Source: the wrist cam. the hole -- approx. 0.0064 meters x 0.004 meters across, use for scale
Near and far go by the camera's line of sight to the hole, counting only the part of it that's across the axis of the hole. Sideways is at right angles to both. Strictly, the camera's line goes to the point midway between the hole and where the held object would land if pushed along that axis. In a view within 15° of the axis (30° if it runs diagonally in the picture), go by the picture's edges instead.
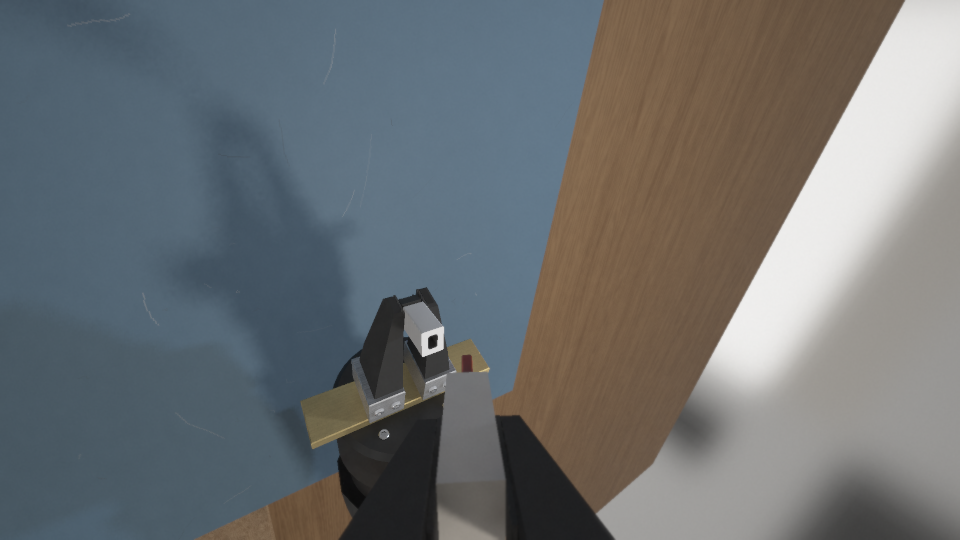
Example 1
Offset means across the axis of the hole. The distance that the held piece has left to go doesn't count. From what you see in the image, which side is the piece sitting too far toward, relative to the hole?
The right

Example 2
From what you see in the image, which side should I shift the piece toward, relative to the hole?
The left

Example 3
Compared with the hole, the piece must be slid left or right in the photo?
Left

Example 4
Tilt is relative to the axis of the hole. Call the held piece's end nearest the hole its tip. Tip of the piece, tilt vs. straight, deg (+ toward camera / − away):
-30°

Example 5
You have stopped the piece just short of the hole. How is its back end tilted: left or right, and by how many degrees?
Left, 17°

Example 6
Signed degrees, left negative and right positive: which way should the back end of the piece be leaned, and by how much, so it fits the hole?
+17°

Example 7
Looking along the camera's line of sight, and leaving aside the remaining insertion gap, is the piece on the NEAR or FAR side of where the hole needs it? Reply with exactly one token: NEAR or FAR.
NEAR

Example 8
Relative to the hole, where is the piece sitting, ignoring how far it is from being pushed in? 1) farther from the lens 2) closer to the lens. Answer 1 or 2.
2
